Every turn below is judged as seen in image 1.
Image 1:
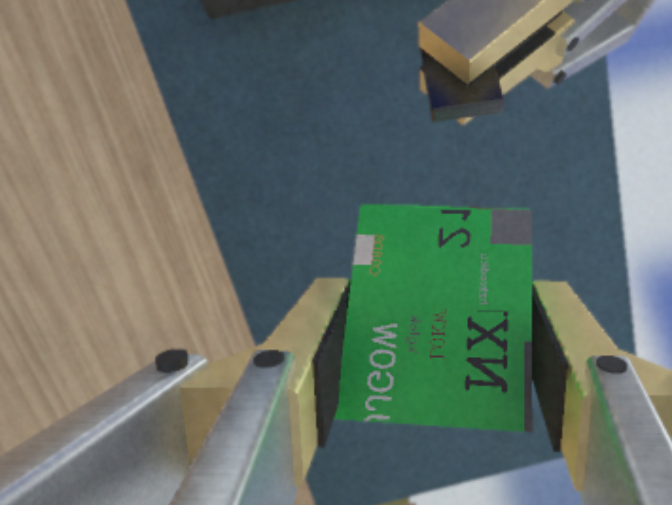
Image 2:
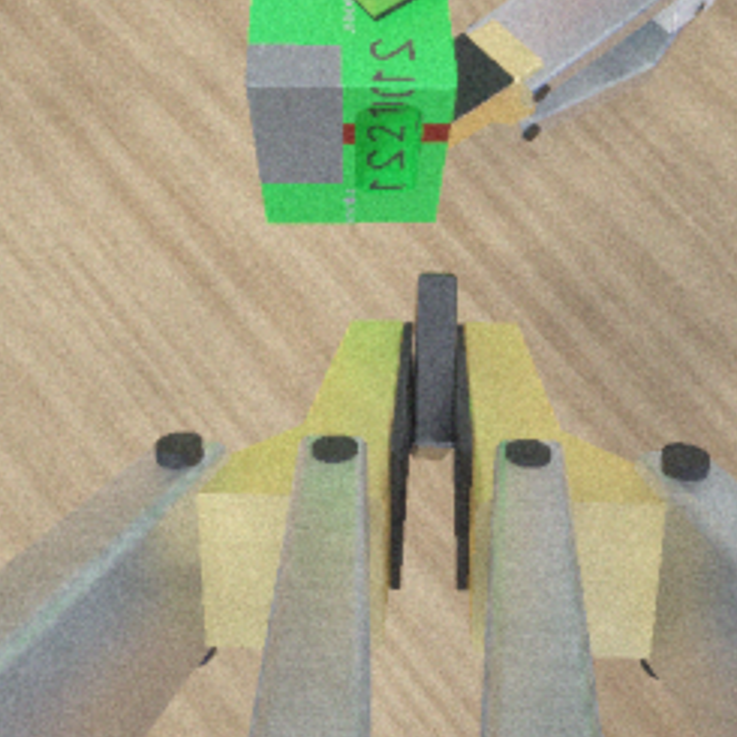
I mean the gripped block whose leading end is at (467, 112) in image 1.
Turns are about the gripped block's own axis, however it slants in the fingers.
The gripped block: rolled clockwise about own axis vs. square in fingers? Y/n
no
